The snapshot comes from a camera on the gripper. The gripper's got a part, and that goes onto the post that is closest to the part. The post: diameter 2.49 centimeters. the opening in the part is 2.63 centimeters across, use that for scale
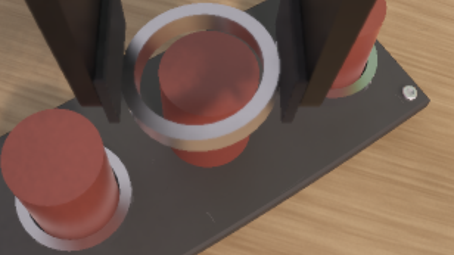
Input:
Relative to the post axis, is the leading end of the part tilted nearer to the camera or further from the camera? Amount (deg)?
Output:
1° further
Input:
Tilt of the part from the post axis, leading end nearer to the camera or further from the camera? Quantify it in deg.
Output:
1° further
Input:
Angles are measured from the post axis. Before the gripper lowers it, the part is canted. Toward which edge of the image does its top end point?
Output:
Left
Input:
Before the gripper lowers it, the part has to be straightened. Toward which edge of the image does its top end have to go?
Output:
Right
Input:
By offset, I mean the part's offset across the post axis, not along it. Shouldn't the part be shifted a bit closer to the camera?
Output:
No
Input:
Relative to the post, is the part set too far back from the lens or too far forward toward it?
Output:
Too far forward toward the lens, 13.6 mm.
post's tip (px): (209, 71)
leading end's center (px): (201, 80)
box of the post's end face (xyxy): [159, 30, 259, 116]
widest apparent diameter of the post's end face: 101 px
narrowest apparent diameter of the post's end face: 85 px
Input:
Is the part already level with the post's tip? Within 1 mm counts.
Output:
no
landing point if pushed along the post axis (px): (201, 120)
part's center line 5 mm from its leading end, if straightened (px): (201, 67)
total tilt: 7°
